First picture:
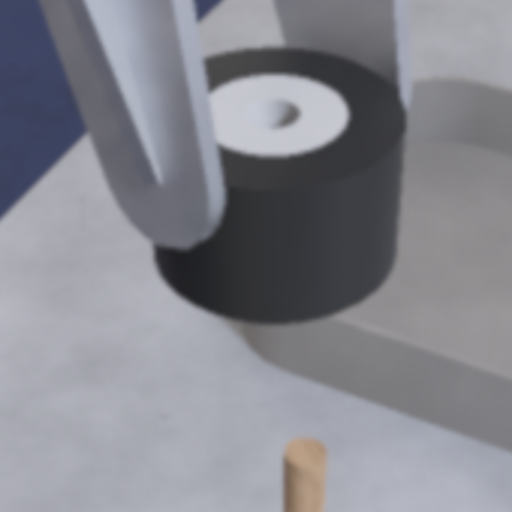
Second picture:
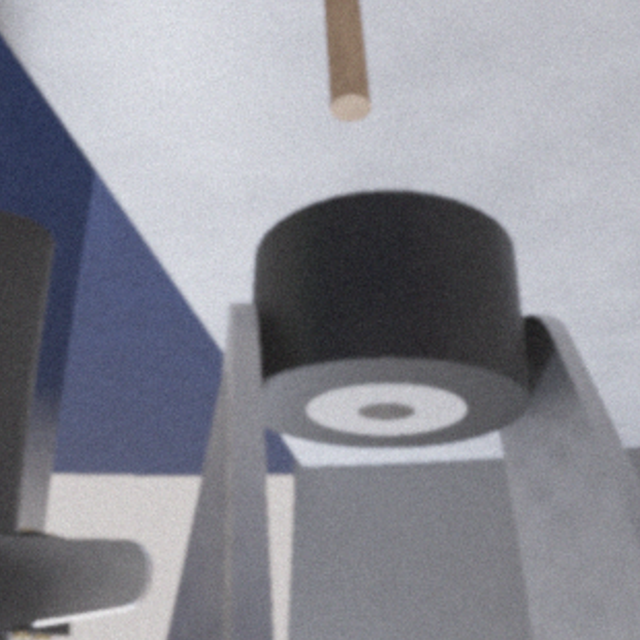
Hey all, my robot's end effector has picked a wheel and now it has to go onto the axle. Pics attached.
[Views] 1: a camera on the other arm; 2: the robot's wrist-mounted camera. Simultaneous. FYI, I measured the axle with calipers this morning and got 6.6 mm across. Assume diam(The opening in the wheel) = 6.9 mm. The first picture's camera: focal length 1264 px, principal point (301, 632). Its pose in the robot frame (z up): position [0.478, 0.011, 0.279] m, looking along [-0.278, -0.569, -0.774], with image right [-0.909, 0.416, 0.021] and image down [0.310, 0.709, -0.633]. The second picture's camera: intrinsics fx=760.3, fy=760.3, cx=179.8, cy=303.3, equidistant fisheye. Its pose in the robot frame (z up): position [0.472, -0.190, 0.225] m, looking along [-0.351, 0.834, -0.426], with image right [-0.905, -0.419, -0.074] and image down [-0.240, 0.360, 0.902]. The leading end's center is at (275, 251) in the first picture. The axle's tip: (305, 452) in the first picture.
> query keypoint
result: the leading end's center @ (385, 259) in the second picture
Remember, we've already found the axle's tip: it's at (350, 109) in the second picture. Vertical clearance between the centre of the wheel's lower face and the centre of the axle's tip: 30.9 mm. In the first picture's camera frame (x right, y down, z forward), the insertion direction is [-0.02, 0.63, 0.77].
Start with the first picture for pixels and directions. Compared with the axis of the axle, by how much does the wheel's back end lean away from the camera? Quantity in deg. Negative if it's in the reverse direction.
-1.2
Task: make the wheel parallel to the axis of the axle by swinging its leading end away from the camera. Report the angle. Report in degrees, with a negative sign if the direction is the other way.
-1.2
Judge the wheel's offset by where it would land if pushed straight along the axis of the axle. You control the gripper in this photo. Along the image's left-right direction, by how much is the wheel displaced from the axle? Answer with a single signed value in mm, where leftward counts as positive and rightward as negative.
+4.9 mm
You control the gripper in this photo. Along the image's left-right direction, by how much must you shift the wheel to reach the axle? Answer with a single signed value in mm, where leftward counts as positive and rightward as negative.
-4.9 mm
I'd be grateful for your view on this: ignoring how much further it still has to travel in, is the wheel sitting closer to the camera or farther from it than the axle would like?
farther
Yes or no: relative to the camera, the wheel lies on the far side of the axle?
Yes
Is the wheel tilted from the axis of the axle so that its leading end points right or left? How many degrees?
right, 1.1°
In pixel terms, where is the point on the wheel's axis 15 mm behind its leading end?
(273, 150)
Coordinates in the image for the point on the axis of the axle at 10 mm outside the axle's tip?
(307, 401)
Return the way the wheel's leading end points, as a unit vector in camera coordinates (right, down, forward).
[0.00, 0.62, 0.79]
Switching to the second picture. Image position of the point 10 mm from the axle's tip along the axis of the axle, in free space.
(354, 160)
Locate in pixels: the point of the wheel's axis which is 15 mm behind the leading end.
(386, 371)
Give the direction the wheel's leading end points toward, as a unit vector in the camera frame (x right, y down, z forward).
[0.10, -0.90, 0.43]
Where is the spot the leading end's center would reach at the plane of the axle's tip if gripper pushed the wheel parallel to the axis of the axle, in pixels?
(370, 77)
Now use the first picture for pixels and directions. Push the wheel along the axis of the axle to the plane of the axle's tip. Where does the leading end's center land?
(274, 424)
